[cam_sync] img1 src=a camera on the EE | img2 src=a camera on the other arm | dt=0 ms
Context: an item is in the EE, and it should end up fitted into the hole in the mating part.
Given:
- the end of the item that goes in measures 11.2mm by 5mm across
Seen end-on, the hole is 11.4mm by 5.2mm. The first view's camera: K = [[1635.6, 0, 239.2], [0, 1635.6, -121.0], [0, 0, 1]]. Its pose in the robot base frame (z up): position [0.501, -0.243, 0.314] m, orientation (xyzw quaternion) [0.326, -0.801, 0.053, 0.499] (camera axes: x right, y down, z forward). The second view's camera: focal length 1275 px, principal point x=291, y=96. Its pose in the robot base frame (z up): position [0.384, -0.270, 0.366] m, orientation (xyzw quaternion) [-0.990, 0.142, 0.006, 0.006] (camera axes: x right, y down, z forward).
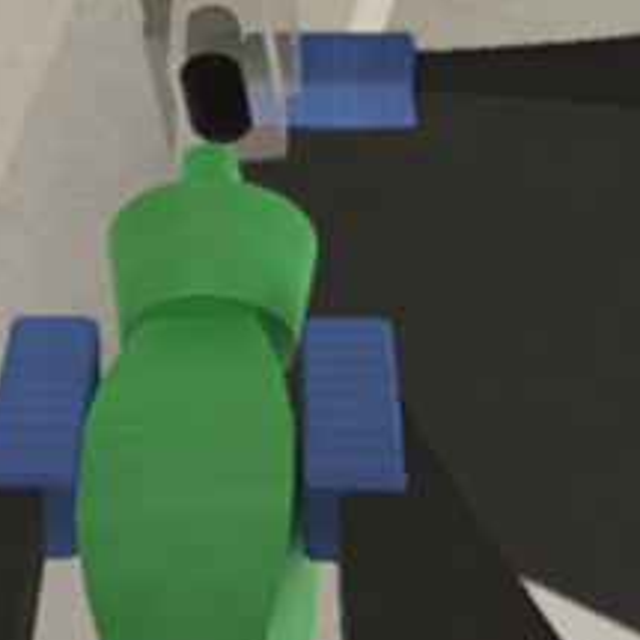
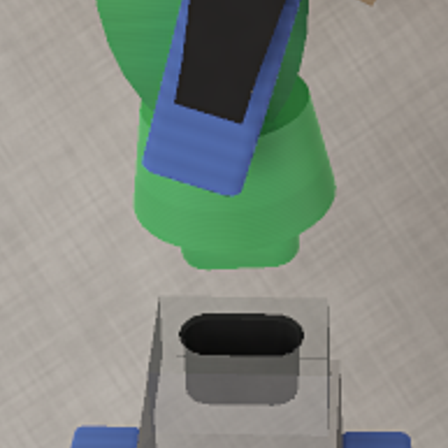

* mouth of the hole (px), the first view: x=216, y=99
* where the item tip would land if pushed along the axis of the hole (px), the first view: x=216, y=98
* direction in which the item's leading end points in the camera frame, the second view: [0.07, 0.86, 0.51]
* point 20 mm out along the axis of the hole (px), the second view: x=239, y=166
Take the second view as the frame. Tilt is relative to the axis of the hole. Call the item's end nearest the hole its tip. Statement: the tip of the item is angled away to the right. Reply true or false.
true
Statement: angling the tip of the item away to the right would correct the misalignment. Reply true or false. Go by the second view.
false
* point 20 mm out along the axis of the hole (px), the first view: x=211, y=268
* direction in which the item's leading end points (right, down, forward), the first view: [0.02, -0.67, 0.74]
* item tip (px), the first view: x=213, y=179
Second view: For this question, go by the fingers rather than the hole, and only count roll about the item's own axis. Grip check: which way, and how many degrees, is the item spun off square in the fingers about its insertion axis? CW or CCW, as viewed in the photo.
CCW 8°
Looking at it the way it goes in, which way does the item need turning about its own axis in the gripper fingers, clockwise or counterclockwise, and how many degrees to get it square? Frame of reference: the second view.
8° clockwise
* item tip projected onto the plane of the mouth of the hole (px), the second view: x=242, y=334
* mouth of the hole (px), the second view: x=241, y=334
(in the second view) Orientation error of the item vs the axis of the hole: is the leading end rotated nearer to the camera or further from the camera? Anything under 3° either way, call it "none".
none
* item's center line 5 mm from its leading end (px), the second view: x=236, y=209
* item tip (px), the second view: x=241, y=252
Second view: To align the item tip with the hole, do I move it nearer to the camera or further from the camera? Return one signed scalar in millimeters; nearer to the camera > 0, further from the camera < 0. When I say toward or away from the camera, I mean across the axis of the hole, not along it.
0.0
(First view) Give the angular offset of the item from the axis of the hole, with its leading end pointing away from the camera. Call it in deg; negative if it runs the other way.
-5
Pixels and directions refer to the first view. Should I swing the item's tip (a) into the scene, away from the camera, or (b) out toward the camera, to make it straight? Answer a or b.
a
